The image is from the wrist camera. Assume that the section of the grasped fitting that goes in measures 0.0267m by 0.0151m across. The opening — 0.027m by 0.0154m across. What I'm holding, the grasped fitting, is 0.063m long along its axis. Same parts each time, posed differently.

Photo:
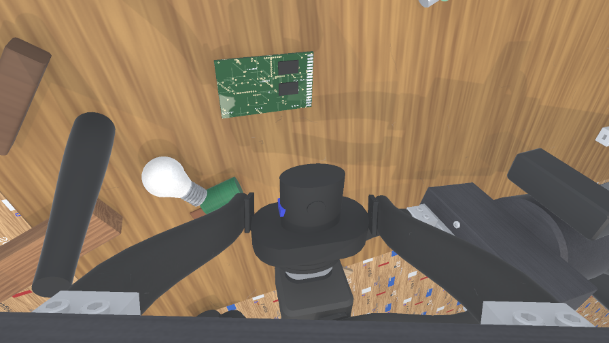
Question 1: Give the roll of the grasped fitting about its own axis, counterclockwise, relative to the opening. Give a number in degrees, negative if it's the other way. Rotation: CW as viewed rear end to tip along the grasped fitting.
0
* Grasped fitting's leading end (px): [308, 266]
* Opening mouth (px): [308, 270]
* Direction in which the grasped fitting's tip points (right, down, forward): [-0.02, 0.80, 0.60]

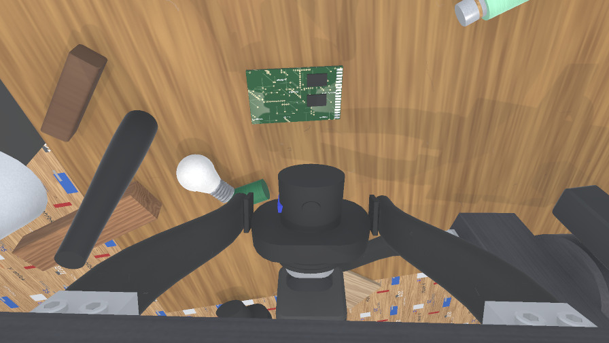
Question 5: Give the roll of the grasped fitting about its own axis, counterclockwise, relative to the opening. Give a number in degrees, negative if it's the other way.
0
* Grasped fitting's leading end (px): [309, 266]
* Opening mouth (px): [309, 279]
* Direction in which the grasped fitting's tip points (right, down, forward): [0.00, 0.80, 0.60]

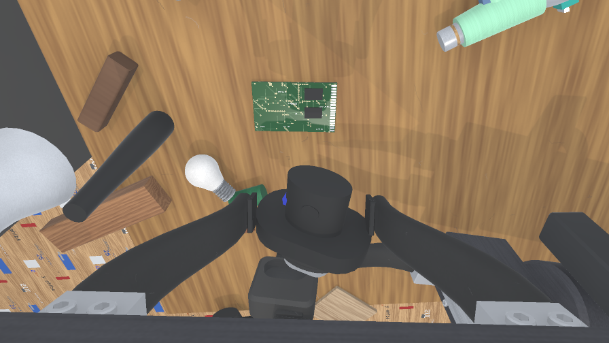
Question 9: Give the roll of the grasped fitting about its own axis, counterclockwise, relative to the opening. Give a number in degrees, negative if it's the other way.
-13
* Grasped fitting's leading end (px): [306, 261]
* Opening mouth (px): [285, 269]
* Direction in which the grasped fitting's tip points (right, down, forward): [-0.08, 0.73, 0.67]

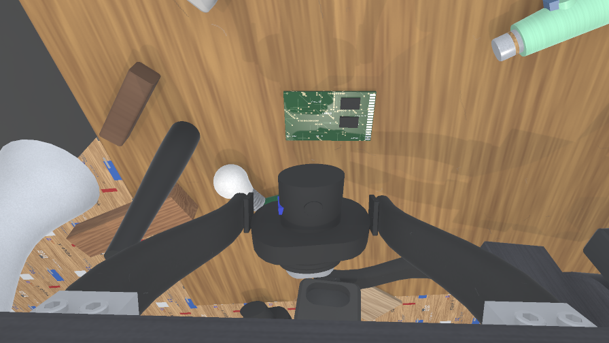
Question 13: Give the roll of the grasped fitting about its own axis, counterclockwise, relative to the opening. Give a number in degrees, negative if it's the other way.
+13
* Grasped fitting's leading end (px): [309, 266]
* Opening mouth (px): [327, 294]
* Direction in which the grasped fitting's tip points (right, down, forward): [0.00, 0.80, 0.60]

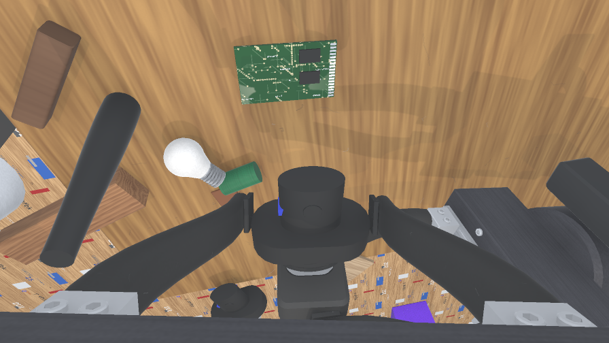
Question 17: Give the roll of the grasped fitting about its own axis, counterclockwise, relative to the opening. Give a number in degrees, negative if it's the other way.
0
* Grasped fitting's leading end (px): [309, 263]
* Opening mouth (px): [309, 263]
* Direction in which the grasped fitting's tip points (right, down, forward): [0.00, 0.76, 0.65]
